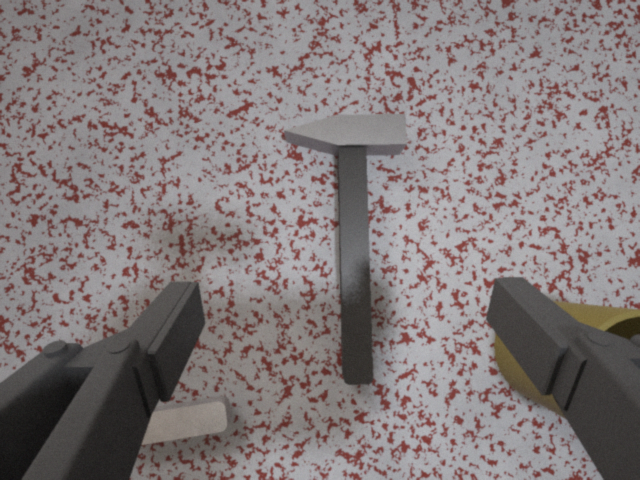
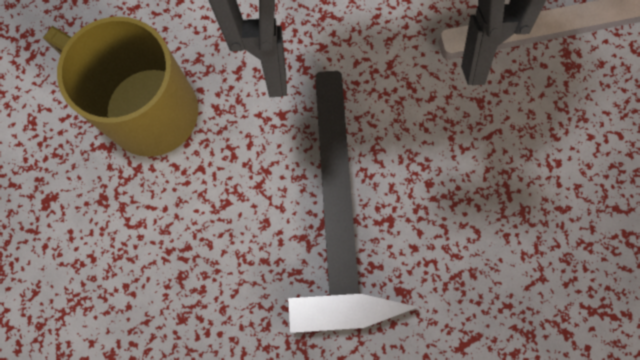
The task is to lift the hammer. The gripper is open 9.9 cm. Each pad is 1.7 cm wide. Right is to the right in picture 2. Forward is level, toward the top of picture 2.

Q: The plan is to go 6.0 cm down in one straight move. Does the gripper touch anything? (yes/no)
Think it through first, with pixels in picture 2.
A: Path of the gripper's tip: (375, 81) to (367, 116)
Height above the table: 16.8 cm to 10.8 cm
Nothing is in the way.
Answer: no
